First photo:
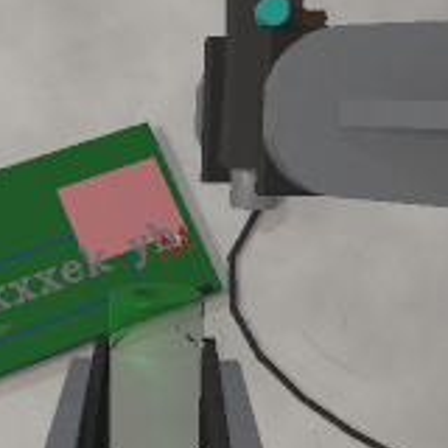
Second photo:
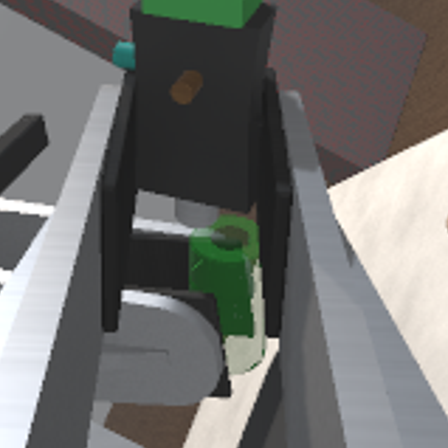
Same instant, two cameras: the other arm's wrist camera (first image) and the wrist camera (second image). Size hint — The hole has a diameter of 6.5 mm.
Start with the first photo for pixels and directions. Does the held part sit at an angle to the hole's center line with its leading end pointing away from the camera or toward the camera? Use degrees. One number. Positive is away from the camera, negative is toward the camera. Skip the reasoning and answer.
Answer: -2

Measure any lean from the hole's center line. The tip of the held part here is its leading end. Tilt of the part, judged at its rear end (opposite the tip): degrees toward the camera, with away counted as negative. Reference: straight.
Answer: -2°

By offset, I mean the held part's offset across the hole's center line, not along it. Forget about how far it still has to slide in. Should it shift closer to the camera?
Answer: No

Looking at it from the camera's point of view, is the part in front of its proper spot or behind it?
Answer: front
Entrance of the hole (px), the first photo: (156, 292)
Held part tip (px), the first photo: (253, 207)
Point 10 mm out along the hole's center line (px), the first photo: (157, 219)
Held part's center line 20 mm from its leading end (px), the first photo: (260, 49)
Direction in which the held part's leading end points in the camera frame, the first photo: [-0.02, 0.98, 0.19]
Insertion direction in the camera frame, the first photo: [-0.02, 0.97, 0.22]
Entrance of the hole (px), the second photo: (230, 237)
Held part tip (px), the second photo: (196, 216)
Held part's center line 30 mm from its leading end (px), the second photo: (203, 22)
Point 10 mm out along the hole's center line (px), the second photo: (231, 184)
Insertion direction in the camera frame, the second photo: [-0.01, 0.92, 0.38]
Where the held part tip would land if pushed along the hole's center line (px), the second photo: (196, 284)
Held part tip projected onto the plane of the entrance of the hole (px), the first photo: (249, 296)
